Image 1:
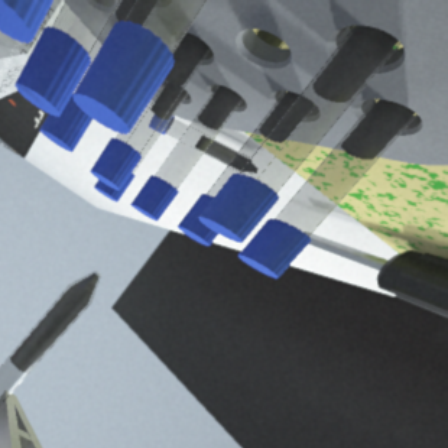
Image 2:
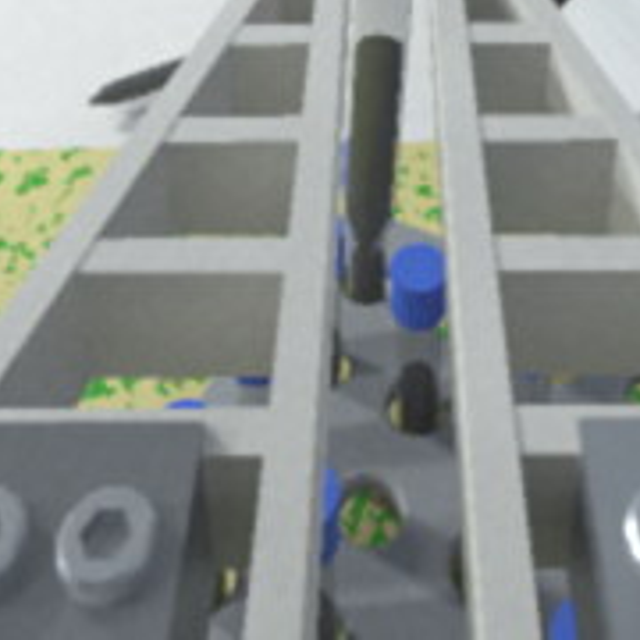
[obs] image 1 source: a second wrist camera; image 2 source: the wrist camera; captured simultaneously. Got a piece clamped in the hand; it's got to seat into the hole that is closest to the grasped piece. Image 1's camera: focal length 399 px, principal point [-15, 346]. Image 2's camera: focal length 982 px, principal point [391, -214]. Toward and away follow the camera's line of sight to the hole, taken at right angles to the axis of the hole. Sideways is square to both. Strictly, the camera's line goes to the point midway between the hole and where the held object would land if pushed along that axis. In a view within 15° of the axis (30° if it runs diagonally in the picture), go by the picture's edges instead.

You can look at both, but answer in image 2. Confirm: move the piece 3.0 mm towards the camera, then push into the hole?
No. Swing the piece's tail end 4° left and 5° towards the camera, pivoting on its leading end. Then make that move, and guide it straight in.
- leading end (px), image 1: [98, 272]
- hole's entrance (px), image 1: [262, 49]
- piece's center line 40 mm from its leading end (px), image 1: [16, 367]
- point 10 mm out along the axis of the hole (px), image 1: [231, 93]
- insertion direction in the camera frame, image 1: [0.51, -0.79, -0.34]
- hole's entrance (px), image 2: [370, 510]
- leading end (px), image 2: [365, 253]
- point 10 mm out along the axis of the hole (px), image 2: [369, 475]
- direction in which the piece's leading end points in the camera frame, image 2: [-0.06, 0.95, 0.31]
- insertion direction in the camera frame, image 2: [0.00, 0.92, 0.40]
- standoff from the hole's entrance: 61.5 mm
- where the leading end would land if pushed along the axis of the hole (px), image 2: [369, 493]
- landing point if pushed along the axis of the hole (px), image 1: [255, 53]

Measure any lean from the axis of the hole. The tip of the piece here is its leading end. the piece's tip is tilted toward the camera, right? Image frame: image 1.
yes

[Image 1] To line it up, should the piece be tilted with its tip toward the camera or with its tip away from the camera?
Tilt it 4° with its tip away from the camera.

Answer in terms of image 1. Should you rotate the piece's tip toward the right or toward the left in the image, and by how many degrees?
Toward the left, 5°

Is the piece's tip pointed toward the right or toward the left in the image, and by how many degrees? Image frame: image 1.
Toward the right, 5°
